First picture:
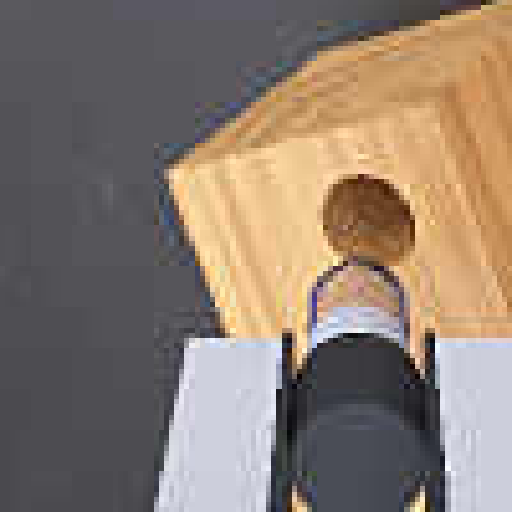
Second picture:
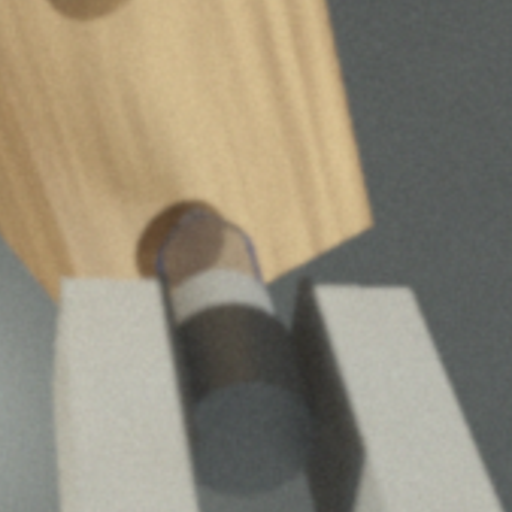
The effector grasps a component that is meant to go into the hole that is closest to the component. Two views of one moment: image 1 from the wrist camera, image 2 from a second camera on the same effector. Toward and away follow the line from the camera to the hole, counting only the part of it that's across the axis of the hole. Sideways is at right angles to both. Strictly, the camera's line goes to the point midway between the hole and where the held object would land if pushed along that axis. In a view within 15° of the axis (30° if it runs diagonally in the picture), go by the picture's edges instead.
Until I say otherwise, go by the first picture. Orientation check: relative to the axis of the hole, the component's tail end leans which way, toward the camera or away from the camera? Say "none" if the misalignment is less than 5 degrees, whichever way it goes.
toward

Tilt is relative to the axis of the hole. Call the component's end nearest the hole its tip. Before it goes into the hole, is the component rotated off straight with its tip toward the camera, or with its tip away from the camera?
It's rotated with its tip away from the camera.

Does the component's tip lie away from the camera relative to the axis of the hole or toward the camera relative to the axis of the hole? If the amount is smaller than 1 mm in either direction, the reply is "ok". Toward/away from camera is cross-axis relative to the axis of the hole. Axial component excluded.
away

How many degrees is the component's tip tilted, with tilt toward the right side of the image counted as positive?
-17°

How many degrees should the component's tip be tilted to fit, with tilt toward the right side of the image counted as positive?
17°
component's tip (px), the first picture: (358, 267)
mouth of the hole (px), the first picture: (367, 223)
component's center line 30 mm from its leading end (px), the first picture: (358, 419)
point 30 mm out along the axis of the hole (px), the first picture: (242, 354)
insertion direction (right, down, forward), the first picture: [0.37, -0.22, 0.90]
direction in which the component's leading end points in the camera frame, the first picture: [0.00, -0.23, 0.97]
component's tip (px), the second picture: (196, 218)
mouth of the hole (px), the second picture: (180, 245)
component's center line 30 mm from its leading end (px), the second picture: (234, 389)
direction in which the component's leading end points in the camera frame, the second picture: [0.00, -0.55, 0.83]
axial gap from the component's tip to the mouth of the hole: 2 mm
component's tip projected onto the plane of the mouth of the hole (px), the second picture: (187, 209)
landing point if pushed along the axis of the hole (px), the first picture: (365, 259)

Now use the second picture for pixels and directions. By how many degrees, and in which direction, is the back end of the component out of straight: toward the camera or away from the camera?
15°, toward the camera

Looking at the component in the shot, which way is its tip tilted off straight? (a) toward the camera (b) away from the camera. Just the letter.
b
